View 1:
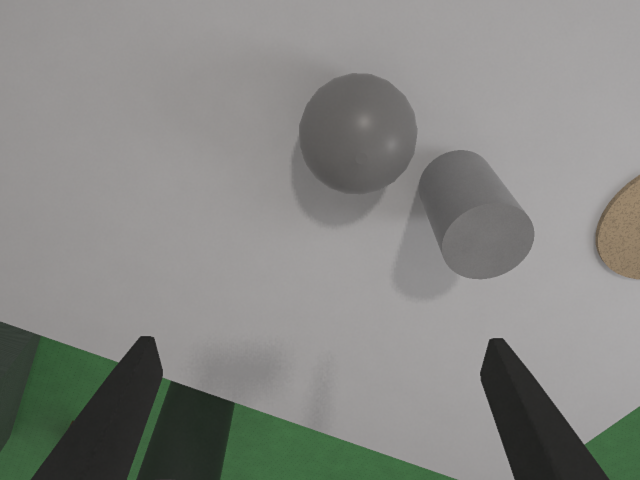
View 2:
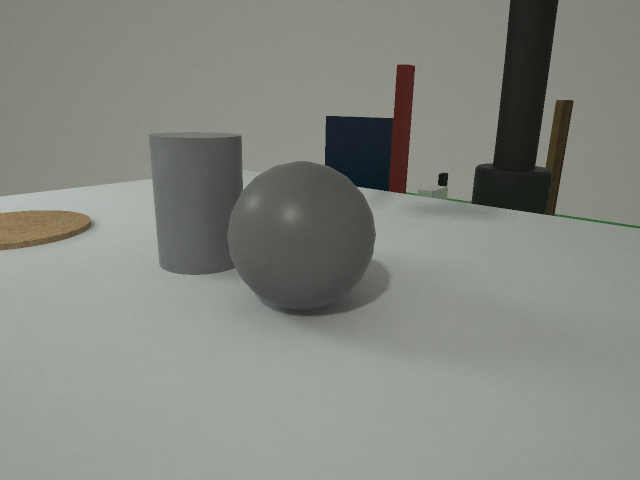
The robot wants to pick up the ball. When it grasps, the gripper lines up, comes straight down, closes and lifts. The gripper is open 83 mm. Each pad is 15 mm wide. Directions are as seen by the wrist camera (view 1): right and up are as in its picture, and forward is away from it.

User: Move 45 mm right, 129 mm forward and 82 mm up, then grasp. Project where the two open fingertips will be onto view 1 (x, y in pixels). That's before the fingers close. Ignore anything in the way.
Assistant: (326, 141) and (481, 142)

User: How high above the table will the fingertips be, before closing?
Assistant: 44 mm

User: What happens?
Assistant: A finger hits the ball on the way in.

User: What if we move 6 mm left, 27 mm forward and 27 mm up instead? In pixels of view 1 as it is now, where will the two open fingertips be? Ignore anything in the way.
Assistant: (170, 246) and (434, 247)

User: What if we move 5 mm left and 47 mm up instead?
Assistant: (137, 169) and (463, 171)

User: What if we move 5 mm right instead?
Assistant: (177, 354) and (502, 356)

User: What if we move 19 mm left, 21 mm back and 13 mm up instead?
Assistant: (32, 318) and (430, 320)
